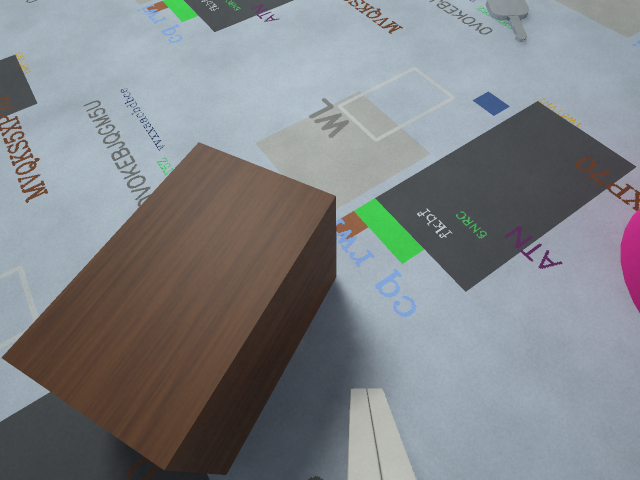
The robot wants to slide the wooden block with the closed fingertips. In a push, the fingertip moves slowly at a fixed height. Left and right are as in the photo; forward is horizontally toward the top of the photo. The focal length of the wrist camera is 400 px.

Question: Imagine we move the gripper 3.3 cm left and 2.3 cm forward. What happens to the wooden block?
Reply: It slides, and turns counterclockwise by about 10° (seen from above).

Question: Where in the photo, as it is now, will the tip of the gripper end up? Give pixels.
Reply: (271, 330)

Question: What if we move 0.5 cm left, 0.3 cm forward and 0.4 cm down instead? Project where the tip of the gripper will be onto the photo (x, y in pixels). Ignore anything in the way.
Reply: (351, 388)
